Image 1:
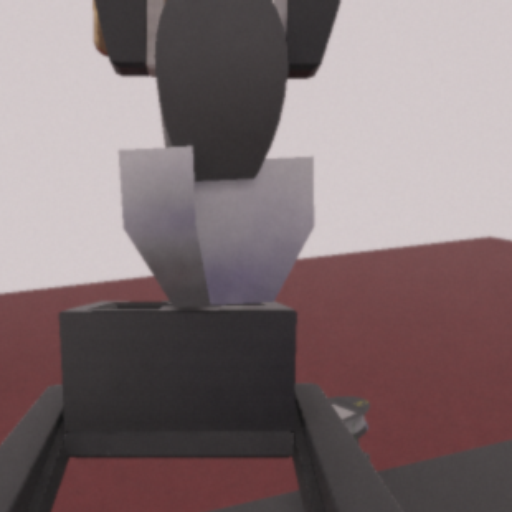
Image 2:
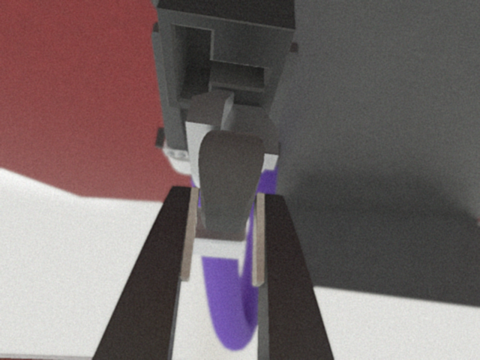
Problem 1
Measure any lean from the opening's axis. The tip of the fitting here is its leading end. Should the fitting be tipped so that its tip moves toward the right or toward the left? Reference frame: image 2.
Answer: Its tip should move toward the left.

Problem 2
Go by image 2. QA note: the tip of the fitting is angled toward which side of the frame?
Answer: Right

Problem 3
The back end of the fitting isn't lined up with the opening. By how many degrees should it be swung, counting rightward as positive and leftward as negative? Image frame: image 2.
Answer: +2°

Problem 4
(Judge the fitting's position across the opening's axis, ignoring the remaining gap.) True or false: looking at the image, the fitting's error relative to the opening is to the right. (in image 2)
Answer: True

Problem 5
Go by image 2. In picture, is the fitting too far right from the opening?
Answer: Yes

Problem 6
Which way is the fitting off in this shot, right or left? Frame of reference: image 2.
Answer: It's off to the right.

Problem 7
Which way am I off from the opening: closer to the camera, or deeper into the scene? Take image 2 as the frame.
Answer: Deeper into the scene.

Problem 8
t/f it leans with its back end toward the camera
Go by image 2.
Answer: true

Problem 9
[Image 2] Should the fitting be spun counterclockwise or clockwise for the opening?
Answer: Clockwise

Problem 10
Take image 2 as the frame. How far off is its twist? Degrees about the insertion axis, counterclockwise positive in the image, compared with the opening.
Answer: +2
